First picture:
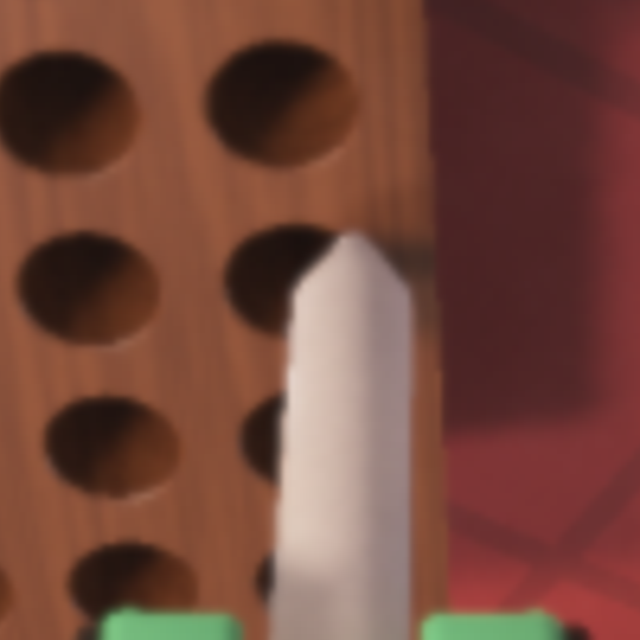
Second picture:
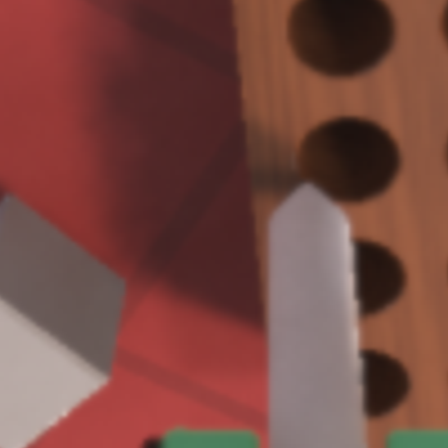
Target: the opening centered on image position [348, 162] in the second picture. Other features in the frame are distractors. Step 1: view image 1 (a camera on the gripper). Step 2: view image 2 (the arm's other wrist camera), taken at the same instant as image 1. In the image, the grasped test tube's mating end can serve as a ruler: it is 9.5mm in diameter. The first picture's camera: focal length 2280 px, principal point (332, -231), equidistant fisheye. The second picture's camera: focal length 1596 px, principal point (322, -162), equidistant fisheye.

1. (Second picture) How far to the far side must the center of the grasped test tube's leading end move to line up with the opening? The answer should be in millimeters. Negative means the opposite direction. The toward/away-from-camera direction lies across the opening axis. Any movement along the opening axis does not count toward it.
-4.3
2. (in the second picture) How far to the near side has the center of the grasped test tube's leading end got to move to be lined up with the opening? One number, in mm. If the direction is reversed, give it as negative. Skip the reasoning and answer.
4.3
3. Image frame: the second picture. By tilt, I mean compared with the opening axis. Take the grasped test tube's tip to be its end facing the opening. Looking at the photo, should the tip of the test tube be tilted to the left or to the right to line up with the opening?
To the right.
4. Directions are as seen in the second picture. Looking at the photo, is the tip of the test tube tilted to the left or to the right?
To the left.
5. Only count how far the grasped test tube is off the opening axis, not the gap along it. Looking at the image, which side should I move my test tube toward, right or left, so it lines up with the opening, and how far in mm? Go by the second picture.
Right, 5.0 mm
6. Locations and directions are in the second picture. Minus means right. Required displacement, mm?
-5.0 mm
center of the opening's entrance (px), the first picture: (296, 284)
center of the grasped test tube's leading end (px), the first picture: (354, 245)
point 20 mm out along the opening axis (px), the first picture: (293, 433)
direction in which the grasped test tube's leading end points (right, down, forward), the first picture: [0.03, -0.41, 0.91]
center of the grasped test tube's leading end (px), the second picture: (307, 192)
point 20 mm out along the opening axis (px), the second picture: (350, 260)
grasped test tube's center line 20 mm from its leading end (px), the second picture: (310, 289)
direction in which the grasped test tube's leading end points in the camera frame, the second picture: [-0.03, -0.34, 0.94]
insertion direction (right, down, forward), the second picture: [0.00, -0.36, 0.93]
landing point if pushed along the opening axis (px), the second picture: (307, 191)
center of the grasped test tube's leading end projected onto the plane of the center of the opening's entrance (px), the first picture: (354, 243)
